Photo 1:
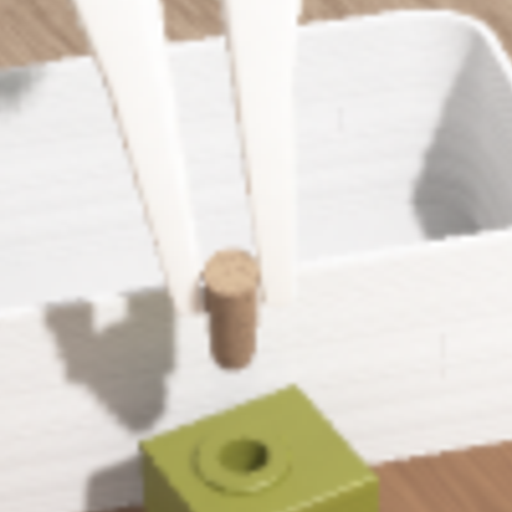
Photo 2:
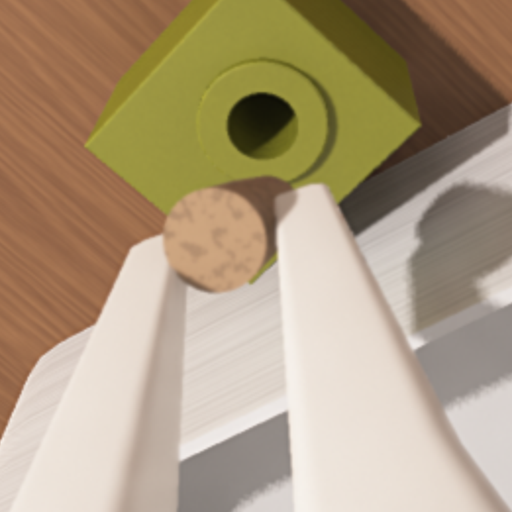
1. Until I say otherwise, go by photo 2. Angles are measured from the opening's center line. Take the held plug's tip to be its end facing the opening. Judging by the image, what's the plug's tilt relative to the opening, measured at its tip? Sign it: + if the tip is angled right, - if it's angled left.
10.1°
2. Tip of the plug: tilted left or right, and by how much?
Right by 10.1°
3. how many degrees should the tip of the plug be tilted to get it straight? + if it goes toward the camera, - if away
+17.4°
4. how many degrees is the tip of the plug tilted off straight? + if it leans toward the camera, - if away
-17.4°
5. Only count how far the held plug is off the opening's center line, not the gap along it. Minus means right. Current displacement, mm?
-2.3 mm
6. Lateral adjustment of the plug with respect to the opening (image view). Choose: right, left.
Left
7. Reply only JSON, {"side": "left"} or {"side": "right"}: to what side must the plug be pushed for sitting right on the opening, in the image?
{"side": "left"}
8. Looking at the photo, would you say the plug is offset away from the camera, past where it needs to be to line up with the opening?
Yes
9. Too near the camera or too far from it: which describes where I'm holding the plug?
Too far from it.
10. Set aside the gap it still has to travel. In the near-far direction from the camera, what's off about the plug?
It's too far from the camera.
